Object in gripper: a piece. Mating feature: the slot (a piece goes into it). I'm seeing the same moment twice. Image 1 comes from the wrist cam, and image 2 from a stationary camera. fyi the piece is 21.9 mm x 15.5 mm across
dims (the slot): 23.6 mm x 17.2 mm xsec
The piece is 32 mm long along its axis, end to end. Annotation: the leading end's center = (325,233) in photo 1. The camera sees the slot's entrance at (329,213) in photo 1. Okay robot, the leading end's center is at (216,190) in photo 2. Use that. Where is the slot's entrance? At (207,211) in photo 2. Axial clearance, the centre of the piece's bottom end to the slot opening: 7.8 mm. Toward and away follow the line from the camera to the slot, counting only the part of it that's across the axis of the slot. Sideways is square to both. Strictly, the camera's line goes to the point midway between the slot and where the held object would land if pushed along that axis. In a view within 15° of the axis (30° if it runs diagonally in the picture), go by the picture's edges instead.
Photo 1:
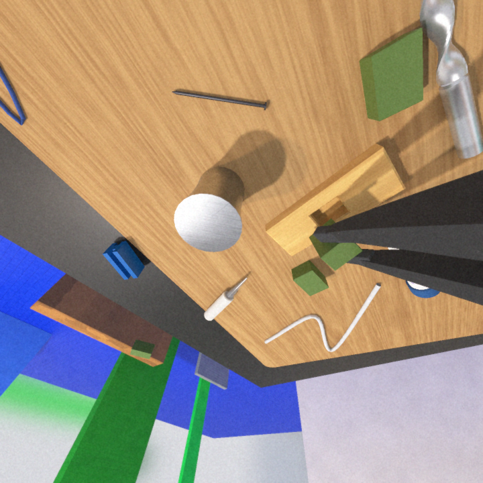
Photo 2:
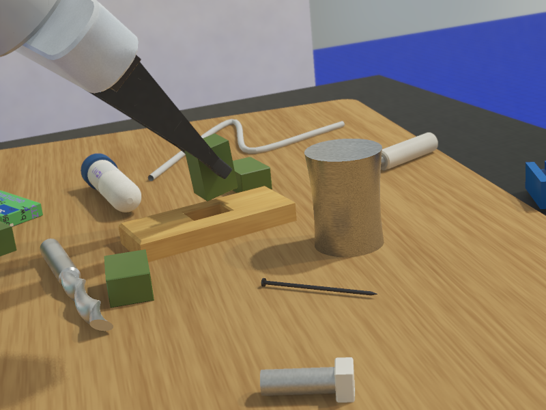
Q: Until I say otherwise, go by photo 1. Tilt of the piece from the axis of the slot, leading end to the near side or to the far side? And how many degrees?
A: 7 degrees to the far side
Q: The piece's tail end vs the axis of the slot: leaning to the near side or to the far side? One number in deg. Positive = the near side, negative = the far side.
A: 7
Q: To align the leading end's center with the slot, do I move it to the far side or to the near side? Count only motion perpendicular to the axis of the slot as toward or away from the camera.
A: Near side
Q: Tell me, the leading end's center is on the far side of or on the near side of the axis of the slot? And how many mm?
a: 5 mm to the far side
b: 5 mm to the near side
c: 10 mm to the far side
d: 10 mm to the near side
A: c
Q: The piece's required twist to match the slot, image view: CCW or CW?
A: CW
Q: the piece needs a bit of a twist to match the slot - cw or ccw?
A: cw
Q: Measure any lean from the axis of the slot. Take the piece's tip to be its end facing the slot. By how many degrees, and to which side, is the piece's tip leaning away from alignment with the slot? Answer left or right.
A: 6 degrees, left
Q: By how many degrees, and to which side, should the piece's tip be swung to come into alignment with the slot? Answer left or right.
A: 6 degrees, right
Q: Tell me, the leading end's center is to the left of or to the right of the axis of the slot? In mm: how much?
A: 9 mm left
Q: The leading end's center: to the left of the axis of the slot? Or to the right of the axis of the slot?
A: Left
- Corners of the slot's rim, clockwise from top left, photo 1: (310,215), (337,196), (349,212), (321,229)
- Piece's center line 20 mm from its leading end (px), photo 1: (335,245)
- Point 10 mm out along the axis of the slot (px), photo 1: (333,220)
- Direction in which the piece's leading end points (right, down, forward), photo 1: [0.05, -0.46, 0.89]
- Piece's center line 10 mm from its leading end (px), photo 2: (212,176)
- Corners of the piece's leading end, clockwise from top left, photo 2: (195,193), (224,180), (236,187), (207,201)
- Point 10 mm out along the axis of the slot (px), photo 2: (205,195)
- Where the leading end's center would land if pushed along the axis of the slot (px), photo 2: (217,203)
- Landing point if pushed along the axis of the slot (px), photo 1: (323,228)
